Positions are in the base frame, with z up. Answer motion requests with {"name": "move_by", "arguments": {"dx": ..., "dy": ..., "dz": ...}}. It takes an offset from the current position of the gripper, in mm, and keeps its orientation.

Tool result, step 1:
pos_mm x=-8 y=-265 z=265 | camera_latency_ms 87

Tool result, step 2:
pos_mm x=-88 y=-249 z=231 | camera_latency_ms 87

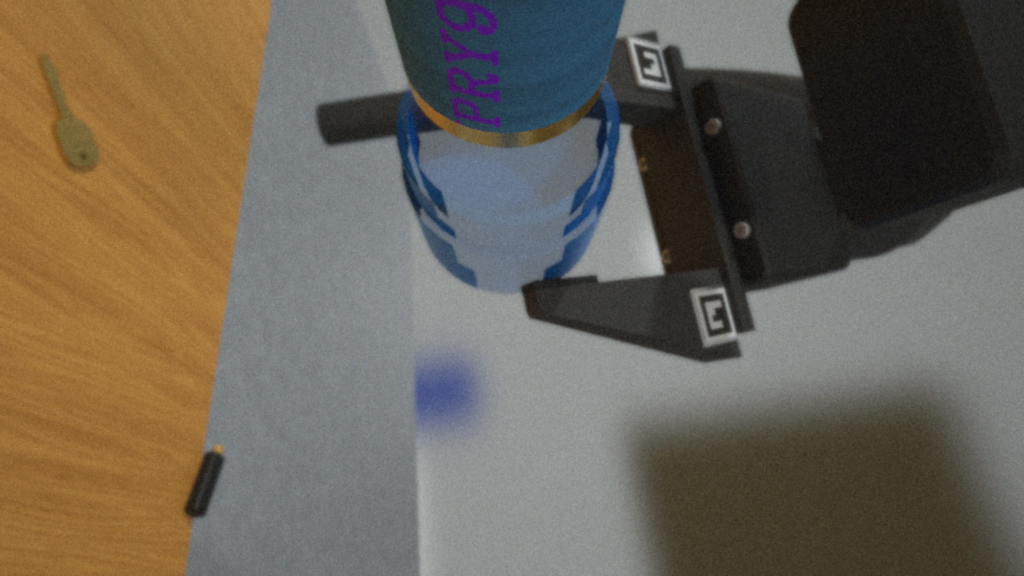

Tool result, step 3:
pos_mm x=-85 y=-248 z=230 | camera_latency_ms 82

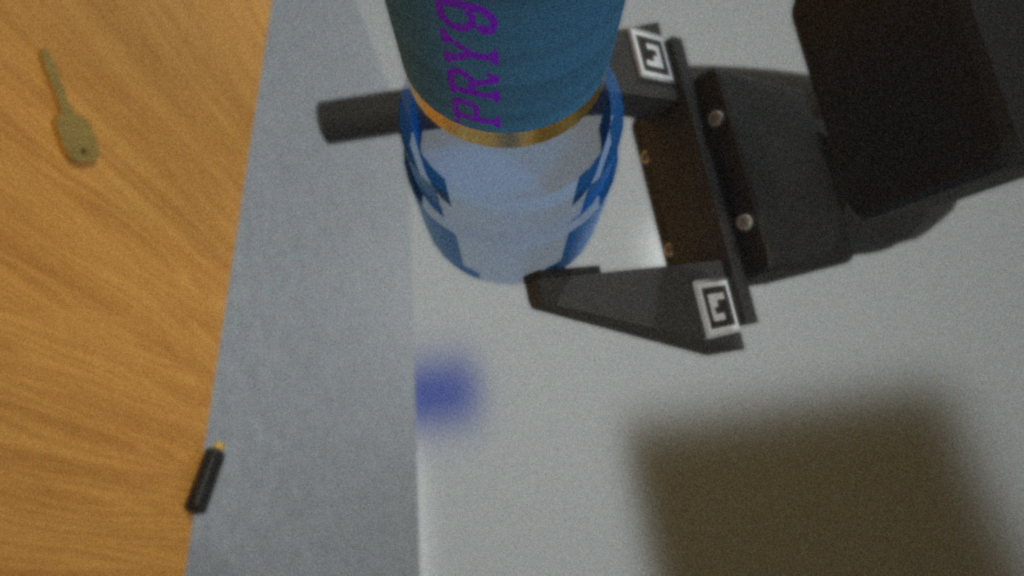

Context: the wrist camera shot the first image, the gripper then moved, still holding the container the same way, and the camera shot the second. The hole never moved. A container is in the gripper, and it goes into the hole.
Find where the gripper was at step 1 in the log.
x=-8 y=-265 z=265
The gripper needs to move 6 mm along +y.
{"name": "move_by", "arguments": {"dx": 0, "dy": 6, "dz": 0}}
